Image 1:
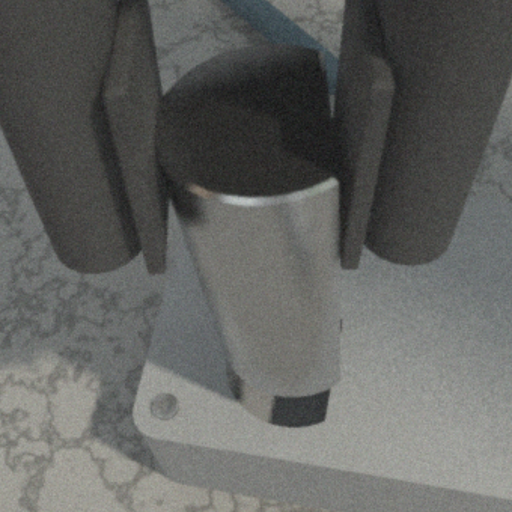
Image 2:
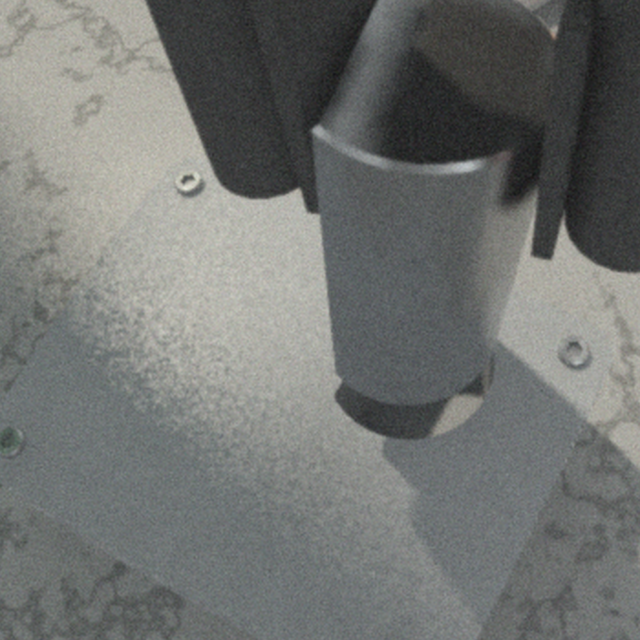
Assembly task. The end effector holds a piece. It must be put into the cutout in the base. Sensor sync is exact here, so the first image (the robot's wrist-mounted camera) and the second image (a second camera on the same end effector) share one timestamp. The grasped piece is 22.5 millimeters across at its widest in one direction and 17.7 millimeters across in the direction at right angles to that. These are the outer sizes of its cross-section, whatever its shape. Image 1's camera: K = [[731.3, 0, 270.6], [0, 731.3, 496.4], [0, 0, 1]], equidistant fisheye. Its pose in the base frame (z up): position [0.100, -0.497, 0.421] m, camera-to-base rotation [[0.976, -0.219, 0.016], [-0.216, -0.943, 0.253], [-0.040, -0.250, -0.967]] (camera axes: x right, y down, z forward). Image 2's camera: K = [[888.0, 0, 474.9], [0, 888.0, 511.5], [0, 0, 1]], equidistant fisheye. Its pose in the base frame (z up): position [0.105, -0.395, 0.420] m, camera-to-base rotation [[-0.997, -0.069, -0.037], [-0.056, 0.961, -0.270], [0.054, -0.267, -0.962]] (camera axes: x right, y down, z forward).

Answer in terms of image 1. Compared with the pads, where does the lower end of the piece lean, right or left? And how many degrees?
right, 5°

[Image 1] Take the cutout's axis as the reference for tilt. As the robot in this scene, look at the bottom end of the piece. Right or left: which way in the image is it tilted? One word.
right

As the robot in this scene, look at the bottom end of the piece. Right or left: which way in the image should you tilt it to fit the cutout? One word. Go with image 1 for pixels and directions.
left

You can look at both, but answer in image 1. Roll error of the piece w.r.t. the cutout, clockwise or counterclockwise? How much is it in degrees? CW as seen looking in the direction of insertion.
counterclockwise, 12°
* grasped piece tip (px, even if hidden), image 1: (294, 329)
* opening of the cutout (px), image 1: (294, 362)
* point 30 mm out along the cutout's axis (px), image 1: (291, 264)
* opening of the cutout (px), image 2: (410, 360)
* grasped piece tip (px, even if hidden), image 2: (407, 322)
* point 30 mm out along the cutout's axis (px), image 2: (406, 239)
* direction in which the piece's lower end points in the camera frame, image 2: [-0.10, 0.26, 0.96]
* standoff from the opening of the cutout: 0.011 m
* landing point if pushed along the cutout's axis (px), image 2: (408, 361)
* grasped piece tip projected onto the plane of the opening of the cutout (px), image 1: (294, 361)
